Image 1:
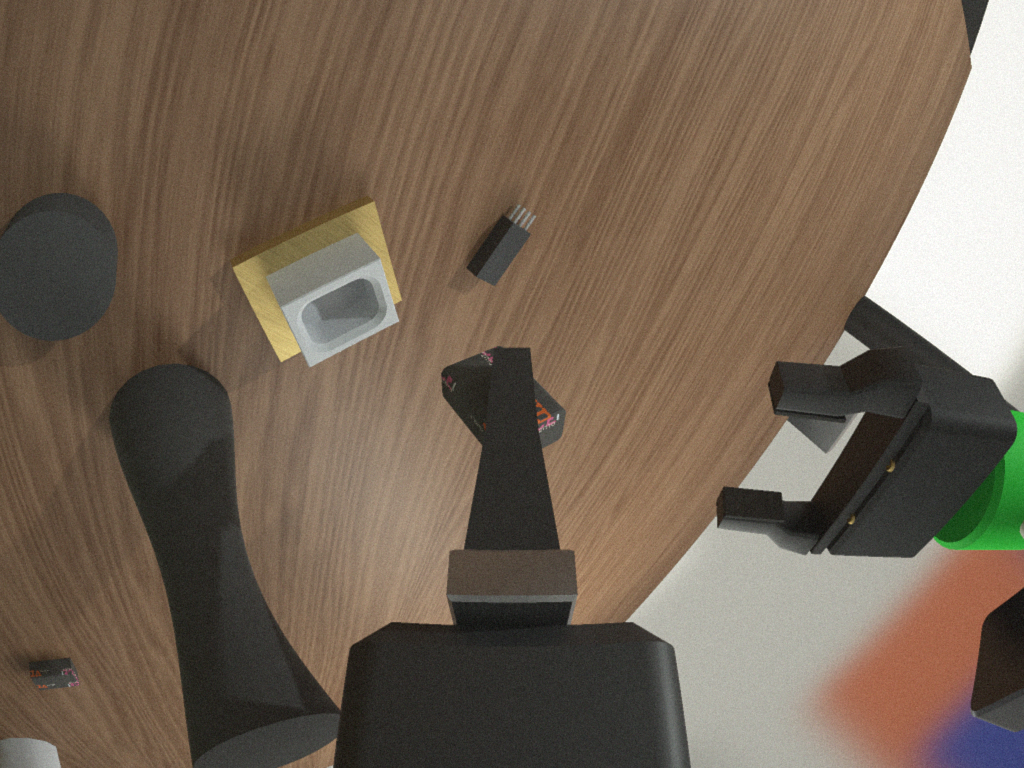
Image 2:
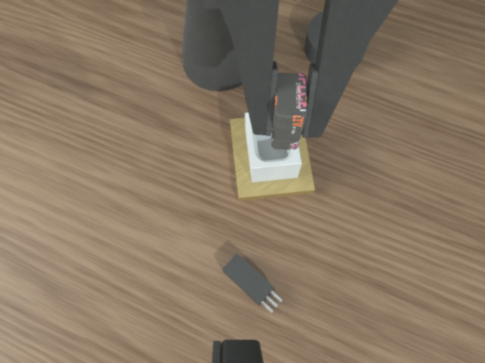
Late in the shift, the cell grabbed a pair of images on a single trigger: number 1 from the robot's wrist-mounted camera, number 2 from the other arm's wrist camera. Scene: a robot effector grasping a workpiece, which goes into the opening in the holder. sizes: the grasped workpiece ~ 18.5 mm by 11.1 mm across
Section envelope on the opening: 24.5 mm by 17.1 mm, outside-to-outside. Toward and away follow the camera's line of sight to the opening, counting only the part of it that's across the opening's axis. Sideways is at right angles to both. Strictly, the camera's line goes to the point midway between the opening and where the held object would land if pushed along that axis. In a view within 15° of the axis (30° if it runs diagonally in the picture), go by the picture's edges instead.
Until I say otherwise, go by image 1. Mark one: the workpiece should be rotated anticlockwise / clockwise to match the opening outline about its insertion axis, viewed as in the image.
anticlockwise
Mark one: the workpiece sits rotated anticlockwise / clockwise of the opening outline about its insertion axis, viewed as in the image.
clockwise
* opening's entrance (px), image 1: (343, 315)
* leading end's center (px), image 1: (472, 371)
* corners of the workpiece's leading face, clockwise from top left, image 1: (441, 368), (501, 344), (500, 373), (443, 397)
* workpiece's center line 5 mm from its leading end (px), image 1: (482, 382)
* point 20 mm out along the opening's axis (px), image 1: (366, 350)
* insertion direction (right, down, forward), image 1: [-0.56, -0.59, 0.58]
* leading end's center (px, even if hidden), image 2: (284, 129)
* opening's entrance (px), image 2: (272, 137)
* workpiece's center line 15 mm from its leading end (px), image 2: (288, 111)
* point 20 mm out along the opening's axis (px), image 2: (274, 118)
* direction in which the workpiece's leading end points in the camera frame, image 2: [0.02, 0.36, 0.93]
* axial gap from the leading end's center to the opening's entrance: 45.6 mm
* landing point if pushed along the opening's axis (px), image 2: (277, 171)
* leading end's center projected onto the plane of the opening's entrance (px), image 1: (399, 287)
